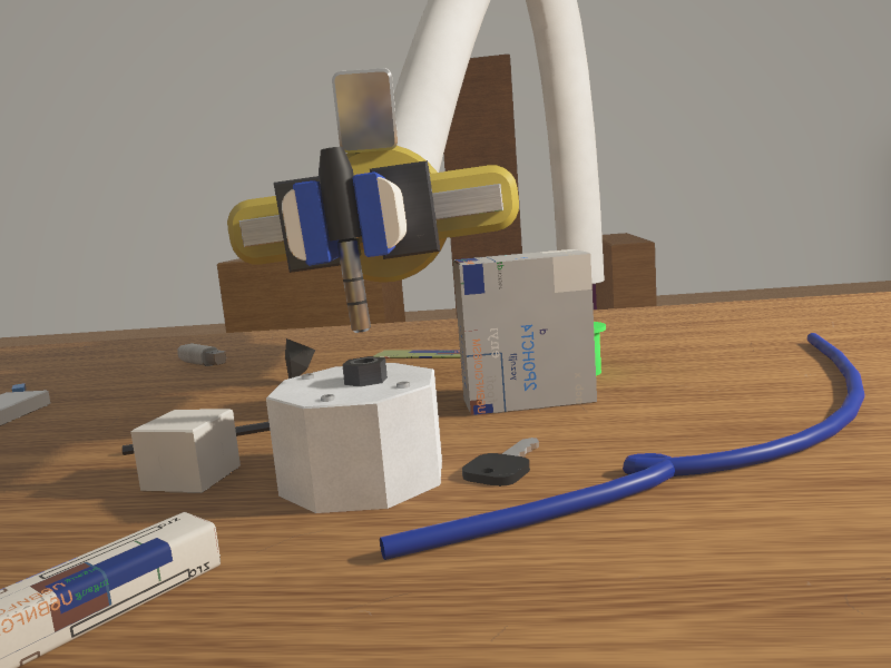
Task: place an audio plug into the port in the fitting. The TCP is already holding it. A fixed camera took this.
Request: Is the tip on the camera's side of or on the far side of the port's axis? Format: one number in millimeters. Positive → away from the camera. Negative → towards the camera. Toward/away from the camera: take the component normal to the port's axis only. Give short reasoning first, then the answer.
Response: Tip at (361, 331), port at (364, 361)
Gap along the axis ≈ 9.2 mm
Pushed straight in, it lands at (364, 358)
Its miss has a component of 2.1 px away from the camera
Scale that way ≈ 0.63 px/mm
Offset = 2.1 / 0.63 = 3.3 mm
Answer: 3.3
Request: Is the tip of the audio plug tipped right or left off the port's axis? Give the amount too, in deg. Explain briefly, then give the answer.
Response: Tip at (361, 331)
50 mm back along its center line: (336, 174)
If it were straight, that would be at (345, 173)
The difference has a component of 9.2 px left
At about 3.25 px/mm, that's 9.2 / 3.25 = 2.8 mm
Its upper end leans asin(2.8 / 50) = 3° that way, so its tip points right
Answer: right, 3°
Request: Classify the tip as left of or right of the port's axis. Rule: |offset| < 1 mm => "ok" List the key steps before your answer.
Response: Tip at (361, 331), port at (364, 361)
Gap along the axis ≈ 9.2 mm
Pushed straight in, it lands at (364, 358)
Its miss has a component of 0.7 px right
Scale that way ≈ 3.12 px/mm
Offset = 0.7 / 3.12 = 0.2 mm
Answer: ok
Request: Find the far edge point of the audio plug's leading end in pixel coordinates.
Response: (361, 330)
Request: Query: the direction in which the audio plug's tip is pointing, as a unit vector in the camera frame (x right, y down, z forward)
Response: [0.14, 0.97, 0.18]
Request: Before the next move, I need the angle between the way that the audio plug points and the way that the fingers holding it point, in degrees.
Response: 90°
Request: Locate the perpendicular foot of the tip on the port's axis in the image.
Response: (361, 332)
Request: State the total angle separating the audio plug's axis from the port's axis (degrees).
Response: 3°
